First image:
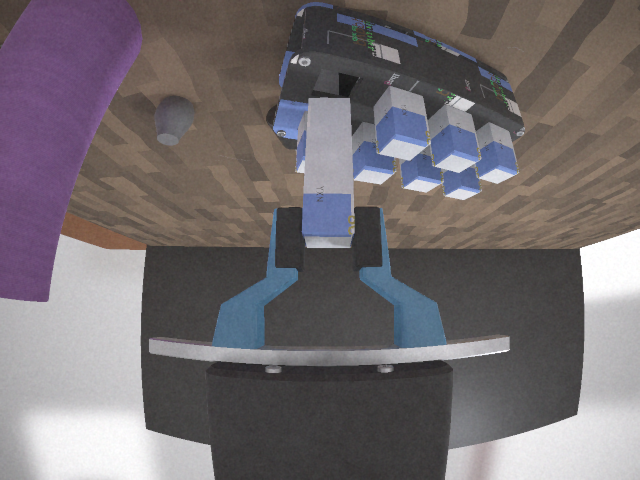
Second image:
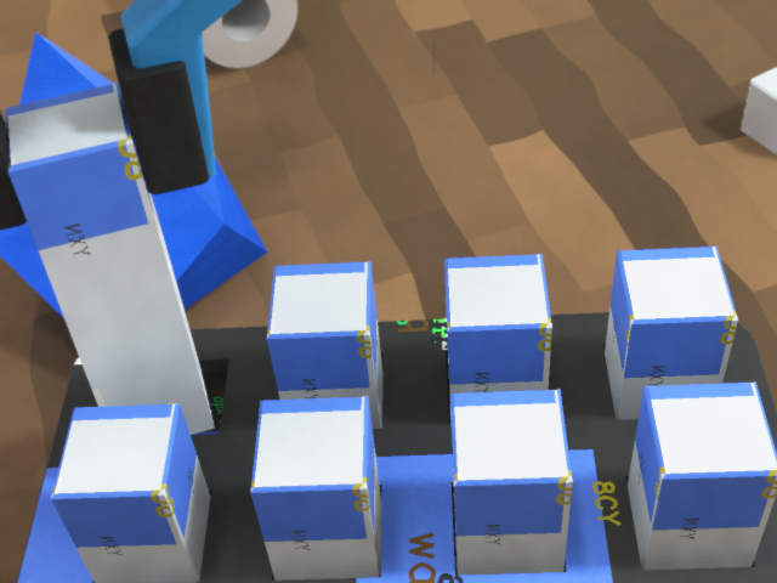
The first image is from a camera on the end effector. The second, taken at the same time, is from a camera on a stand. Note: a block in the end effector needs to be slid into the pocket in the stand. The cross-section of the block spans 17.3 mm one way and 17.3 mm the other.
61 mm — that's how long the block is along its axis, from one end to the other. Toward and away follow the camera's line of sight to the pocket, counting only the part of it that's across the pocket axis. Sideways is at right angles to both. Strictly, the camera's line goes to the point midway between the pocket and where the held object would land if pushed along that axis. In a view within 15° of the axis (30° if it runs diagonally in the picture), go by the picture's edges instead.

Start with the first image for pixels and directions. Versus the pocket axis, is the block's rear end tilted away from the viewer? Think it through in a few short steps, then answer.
If it were straight, the block would be seen about 52° from end-on
It's seen about 47° from end-on
Its rear end leans 52 - 47 = 5° toward the viewer, so its tip points away from the viewer
Answer: No
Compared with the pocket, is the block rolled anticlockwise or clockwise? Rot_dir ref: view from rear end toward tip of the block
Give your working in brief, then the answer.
Across its tip, its midline runs from (311, 110) to (347, 110)
Matched to the pocket, that would run from (311, 106) to (346, 113)
So it's rolled about 17° anticlockwise
Answer: Anticlockwise
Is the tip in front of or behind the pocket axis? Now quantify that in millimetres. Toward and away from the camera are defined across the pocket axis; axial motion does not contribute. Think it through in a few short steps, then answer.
The first image: tip at (329, 110), pocket at (336, 86)
The second image: tip at (160, 409), pocket at (177, 397)
Let g be the gap along the axis, d the offset away from the first image's camera, and s the offset to the right in the first image
s ≈ -2.9 mm
In the first image it looks 10.7 mm out along the axis: 0.74 g + 0.67 d + 0.01 s = 10.7
In the second image it looks -1.1 mm out along the axis: 0.65 g - 0.76 d - 0.05 s = -1.1
Solving: g = 7.3 mm, d = 7.9 mm
Answer: Behind, 7.9 mm
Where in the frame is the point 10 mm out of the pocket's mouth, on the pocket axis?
(336, 103)
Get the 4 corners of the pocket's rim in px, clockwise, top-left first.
(321, 68), (363, 78), (348, 102), (310, 95)
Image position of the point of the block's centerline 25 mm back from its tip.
(329, 155)
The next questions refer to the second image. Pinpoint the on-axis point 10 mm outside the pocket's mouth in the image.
(166, 363)
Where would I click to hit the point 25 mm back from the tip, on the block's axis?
(126, 307)
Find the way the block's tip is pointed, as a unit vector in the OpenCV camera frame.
[0.09, 0.74, 0.66]
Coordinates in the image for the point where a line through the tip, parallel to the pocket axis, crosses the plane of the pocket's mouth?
(168, 433)
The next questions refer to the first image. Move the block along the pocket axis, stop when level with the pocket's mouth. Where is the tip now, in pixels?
(329, 98)
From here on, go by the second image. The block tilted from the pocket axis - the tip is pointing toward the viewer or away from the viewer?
Toward
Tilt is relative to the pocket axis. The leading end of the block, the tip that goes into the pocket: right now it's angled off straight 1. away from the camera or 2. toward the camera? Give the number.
2
